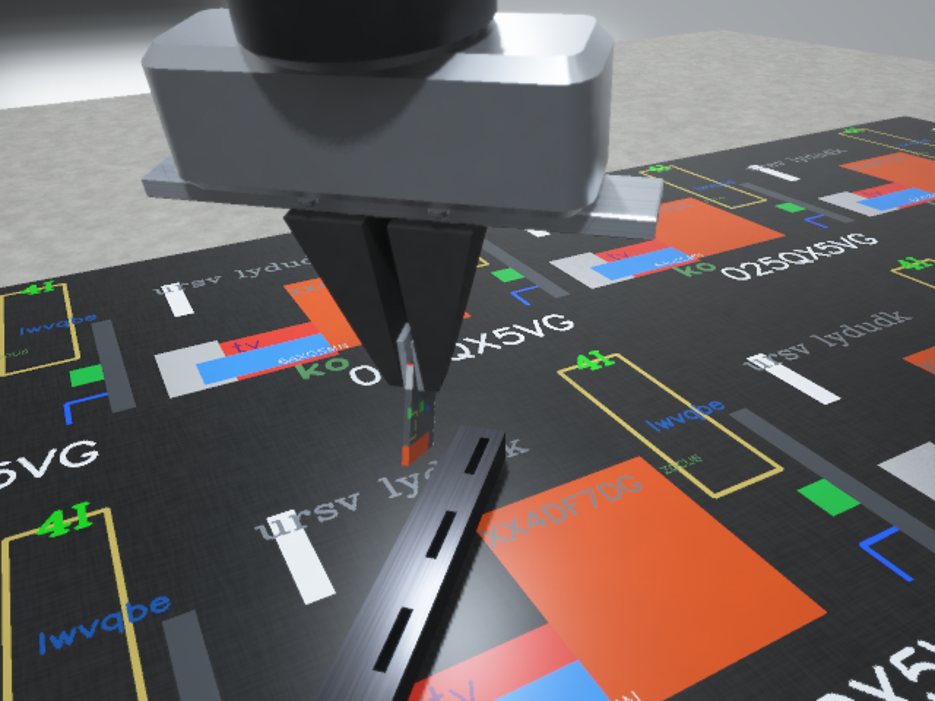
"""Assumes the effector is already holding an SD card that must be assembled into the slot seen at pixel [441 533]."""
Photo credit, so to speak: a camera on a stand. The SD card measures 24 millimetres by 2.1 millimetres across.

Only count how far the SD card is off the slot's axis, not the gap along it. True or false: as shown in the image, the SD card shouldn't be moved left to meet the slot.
True
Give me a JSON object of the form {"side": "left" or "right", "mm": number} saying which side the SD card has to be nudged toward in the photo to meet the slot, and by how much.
{"side": "right", "mm": 6.5}
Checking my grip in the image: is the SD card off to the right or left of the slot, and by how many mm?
Left, 6.5 mm
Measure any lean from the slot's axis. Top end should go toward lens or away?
toward
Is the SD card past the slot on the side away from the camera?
No
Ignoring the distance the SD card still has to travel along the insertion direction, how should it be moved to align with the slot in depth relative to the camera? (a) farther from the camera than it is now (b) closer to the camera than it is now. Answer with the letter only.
a
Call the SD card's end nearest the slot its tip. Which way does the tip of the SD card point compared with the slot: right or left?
Left
